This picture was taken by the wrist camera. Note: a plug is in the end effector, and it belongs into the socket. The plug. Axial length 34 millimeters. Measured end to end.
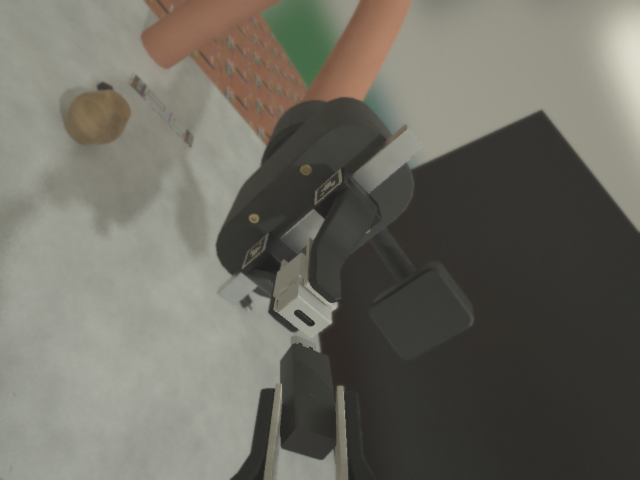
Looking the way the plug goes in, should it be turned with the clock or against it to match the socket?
With it
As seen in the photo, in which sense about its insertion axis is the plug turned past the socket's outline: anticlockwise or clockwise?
anticlockwise
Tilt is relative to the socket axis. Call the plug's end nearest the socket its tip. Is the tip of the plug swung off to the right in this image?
No.
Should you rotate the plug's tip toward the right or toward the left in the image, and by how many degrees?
Toward the right, 5°
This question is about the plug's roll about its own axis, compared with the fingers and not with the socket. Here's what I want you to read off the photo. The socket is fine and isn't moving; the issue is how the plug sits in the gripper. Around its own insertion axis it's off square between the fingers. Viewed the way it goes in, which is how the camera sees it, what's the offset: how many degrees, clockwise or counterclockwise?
29 degrees clockwise
